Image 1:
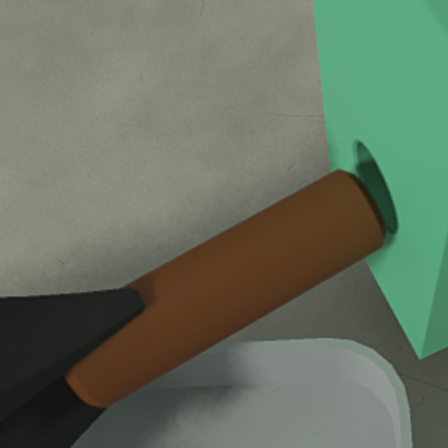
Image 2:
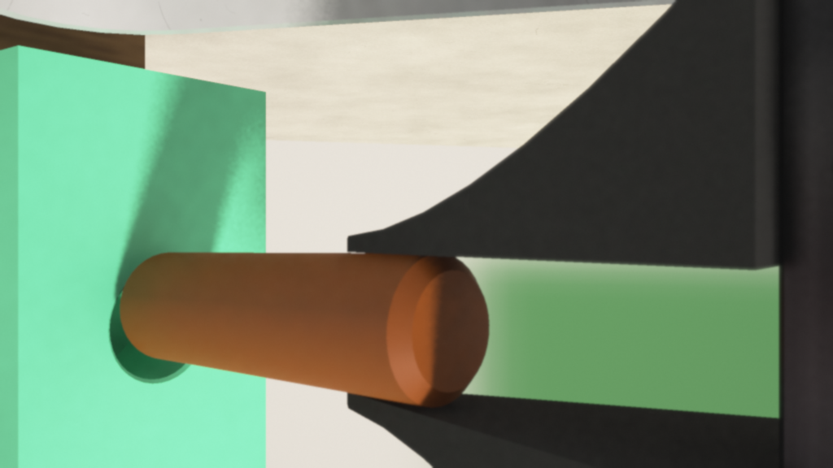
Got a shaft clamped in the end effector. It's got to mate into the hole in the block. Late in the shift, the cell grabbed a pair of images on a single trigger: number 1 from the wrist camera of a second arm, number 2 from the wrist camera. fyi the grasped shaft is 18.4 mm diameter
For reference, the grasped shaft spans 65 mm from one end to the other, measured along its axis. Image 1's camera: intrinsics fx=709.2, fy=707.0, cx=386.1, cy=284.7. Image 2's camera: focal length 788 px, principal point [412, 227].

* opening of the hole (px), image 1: [374, 187]
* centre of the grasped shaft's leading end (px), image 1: [367, 204]
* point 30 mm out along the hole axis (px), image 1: [235, 247]
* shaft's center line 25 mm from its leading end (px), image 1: [260, 264]
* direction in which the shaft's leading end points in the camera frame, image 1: [0.84, -0.50, 0.21]
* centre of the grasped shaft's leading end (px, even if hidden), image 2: [164, 304]
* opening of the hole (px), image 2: [161, 324]
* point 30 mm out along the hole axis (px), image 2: [281, 338]
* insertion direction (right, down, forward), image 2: [-0.80, 0.00, 0.59]
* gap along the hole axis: 2.1 mm
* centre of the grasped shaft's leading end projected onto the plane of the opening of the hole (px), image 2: [156, 304]
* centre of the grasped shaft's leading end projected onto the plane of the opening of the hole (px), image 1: [376, 200]
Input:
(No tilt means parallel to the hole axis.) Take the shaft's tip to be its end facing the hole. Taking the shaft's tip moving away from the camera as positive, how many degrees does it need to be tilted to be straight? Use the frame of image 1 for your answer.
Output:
-1.8°
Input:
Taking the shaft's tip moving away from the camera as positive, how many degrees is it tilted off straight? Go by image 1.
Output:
1.8°
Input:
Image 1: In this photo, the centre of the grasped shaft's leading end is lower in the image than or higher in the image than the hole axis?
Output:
lower
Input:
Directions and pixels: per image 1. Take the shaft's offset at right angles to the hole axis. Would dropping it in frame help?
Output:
No
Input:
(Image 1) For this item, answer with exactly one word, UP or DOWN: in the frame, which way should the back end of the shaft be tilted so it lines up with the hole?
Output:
UP
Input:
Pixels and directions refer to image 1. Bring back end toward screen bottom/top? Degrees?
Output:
Toward screen top, 5.8°
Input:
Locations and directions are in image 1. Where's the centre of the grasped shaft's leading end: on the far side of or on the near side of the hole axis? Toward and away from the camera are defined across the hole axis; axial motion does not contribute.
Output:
far side
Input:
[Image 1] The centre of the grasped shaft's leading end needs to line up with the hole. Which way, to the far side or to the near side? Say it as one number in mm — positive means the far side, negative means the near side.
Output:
-2.9
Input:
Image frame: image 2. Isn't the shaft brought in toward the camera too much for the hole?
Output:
Yes
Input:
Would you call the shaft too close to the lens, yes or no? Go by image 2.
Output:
Yes
